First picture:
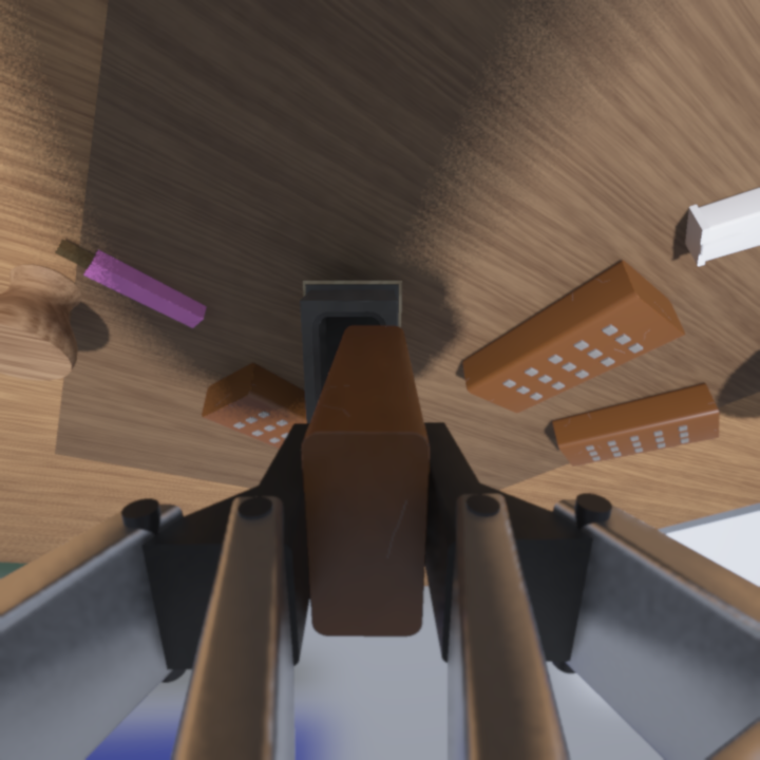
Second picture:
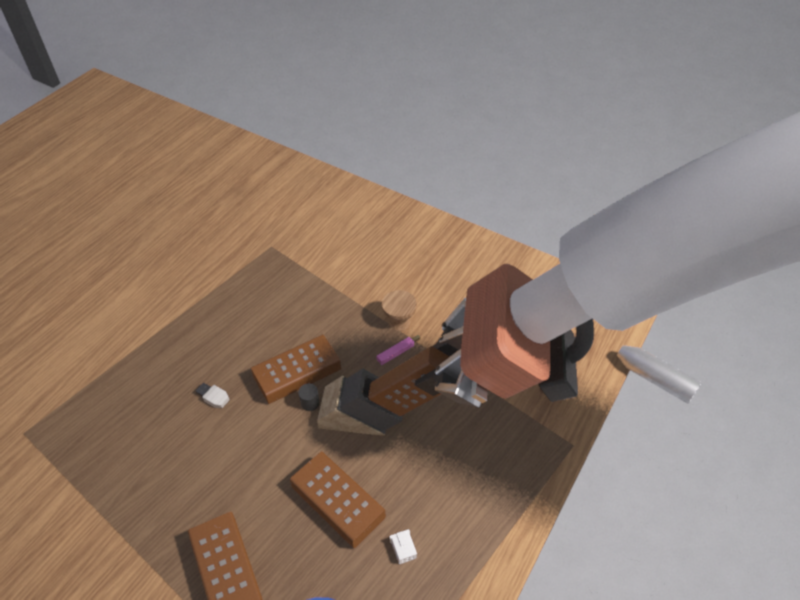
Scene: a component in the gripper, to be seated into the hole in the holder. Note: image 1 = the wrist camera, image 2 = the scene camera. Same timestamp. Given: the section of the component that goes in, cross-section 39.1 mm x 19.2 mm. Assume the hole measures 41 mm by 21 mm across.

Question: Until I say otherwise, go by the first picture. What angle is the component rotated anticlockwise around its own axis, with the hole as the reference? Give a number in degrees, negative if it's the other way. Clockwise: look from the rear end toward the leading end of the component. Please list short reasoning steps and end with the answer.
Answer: Across its leading end, its midline runs from (345, 383) to (403, 384)
Matched to the hole, that would run from (345, 383) to (403, 384)
So it's rolled about 0°
So: 0
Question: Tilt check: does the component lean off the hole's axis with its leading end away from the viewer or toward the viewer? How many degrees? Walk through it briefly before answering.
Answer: If it were straight, the component would be seen about 19° from end-on
It's seen about 19° from end-on
Its rear end leans 19 - 19 = 0°
So: 0°
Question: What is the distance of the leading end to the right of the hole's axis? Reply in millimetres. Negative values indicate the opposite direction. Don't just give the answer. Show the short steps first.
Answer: Leading end at (374, 384), hole at (350, 376)
Gap along the axis ≈ 7.8 mm
Pushed straight in, it lands at (374, 376)
Its miss has a component of 23.9 px to the right
Scale that way ≈ 2.88 px/mm
Offset = 23.9 / 2.88 = 8.3 mm
So: +8.3
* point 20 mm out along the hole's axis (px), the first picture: (347, 396)
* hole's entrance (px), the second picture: (382, 394)
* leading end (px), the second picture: (386, 399)
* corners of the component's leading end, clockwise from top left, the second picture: (371, 381), (403, 399), (401, 417), (368, 398)
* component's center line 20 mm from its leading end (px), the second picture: (400, 391)
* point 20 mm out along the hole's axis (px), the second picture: (396, 386)
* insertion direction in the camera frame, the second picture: [-0.63, 0.44, 0.64]
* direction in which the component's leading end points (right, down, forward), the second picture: [-0.64, 0.45, 0.63]
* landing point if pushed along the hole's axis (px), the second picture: (381, 402)
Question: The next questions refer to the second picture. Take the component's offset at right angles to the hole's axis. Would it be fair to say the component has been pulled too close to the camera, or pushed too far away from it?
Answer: pulled
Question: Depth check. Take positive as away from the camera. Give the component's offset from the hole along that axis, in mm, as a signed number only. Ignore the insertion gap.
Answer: -6.4
